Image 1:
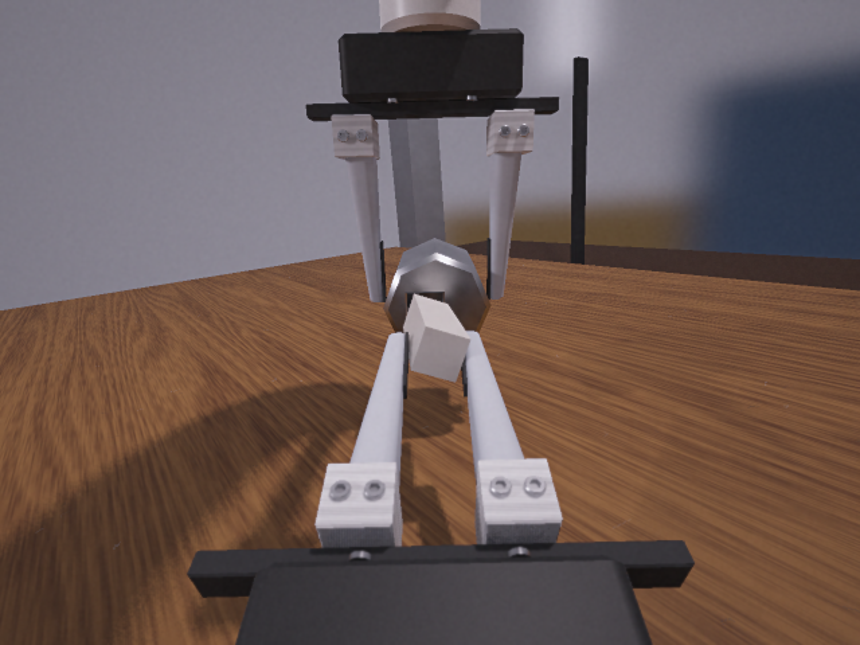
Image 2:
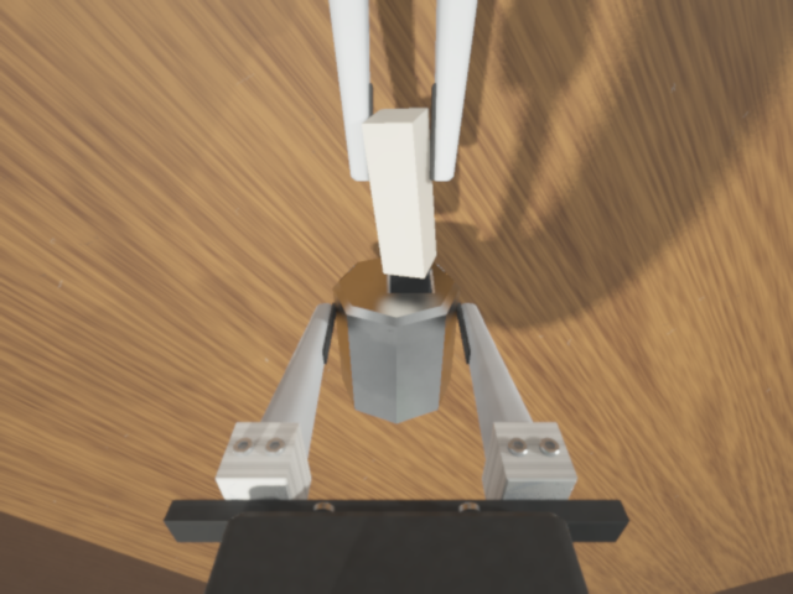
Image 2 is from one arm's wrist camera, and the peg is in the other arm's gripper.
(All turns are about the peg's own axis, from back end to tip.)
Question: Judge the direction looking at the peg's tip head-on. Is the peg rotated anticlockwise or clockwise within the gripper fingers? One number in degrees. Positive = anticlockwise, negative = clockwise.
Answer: 20
